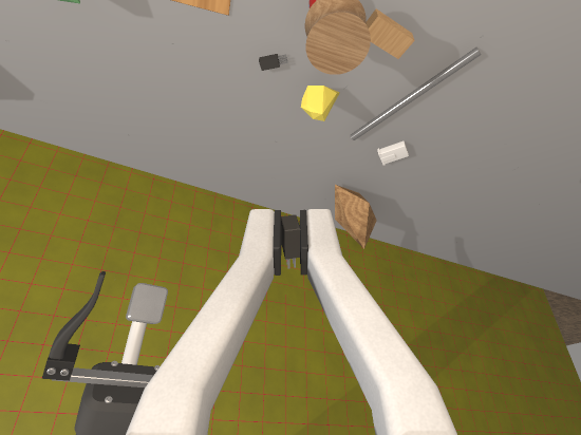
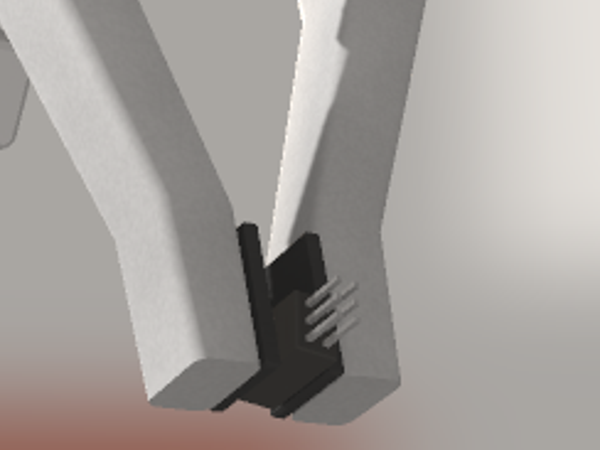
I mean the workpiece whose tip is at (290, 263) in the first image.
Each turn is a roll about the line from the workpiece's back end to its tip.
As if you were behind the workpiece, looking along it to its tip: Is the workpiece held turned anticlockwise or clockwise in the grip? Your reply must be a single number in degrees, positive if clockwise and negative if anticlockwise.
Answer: -10
